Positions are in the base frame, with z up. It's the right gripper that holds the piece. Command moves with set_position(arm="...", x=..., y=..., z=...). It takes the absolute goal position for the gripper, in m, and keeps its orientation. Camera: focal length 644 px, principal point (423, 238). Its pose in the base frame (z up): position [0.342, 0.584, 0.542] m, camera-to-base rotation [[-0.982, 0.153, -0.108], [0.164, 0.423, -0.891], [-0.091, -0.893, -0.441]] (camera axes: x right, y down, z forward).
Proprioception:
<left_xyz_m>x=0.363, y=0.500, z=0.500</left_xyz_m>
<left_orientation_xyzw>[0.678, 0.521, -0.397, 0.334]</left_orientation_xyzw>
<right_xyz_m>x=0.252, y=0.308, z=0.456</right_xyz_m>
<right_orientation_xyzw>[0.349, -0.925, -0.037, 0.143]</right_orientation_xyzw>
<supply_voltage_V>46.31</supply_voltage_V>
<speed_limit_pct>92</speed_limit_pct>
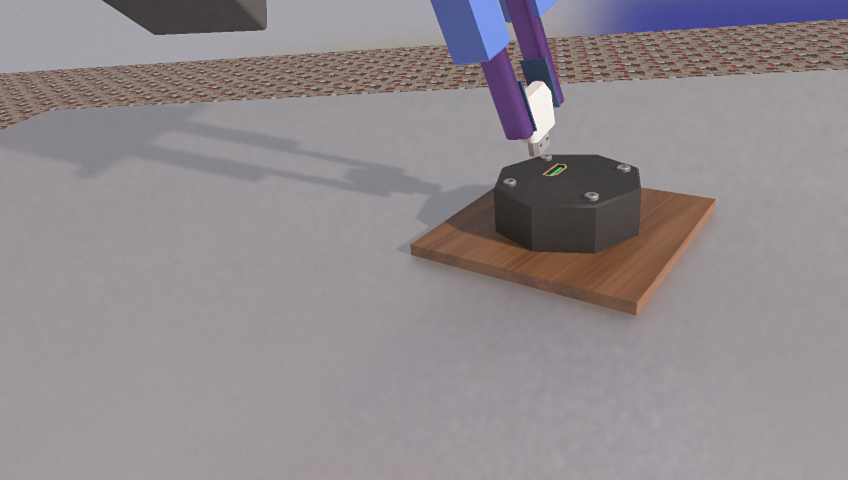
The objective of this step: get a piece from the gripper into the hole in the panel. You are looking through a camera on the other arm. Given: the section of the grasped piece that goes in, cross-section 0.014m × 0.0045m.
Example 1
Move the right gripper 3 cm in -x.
set_position(arm="right", x=0.222, y=0.308, z=0.456)
